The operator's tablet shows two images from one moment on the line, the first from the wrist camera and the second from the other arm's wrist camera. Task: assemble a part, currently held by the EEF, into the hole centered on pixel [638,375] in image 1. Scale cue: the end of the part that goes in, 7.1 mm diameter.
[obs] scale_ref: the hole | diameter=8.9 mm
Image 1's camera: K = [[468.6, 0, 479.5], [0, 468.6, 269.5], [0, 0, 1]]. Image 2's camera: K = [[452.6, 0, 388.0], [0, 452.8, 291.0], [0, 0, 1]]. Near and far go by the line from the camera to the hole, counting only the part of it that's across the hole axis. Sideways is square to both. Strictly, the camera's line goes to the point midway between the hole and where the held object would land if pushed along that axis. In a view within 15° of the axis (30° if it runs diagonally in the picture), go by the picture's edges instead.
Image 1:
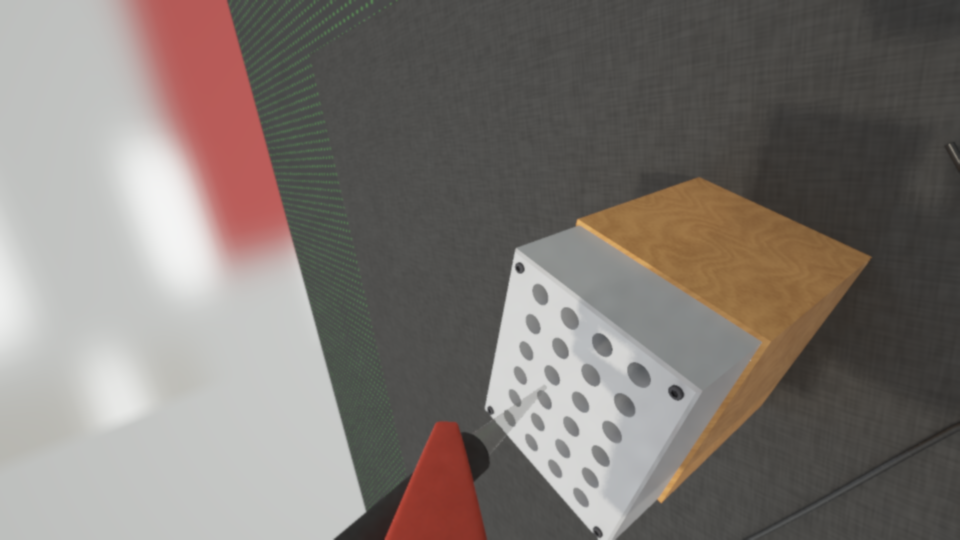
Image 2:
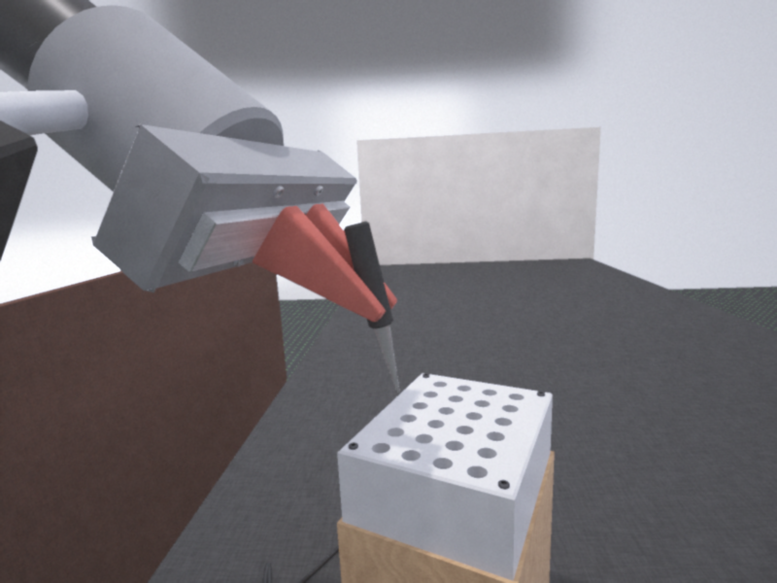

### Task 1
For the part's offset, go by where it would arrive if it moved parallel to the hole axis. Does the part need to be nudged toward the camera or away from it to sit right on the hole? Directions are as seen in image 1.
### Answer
Toward it
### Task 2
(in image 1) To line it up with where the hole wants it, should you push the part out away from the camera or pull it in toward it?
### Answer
Pull in
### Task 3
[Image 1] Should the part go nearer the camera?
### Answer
Yes
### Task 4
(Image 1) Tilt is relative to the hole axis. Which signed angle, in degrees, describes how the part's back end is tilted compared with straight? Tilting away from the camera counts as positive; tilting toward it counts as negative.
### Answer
-7°
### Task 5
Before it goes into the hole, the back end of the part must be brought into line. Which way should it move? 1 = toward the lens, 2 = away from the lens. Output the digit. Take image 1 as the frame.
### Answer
2
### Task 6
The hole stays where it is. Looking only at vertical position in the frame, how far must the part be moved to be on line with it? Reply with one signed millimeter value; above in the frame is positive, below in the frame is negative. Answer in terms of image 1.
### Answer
-11.9 mm
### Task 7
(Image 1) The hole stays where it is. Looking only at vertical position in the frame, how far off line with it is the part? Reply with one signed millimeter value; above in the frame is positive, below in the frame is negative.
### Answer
+11.9 mm
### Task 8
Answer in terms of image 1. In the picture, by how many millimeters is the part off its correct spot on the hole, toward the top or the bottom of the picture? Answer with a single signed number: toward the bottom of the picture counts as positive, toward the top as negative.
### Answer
-11.9 mm
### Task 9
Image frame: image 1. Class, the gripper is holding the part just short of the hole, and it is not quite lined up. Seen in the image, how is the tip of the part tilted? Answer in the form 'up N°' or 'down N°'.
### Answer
up 8°
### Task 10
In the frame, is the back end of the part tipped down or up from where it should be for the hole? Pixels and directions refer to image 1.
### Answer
down
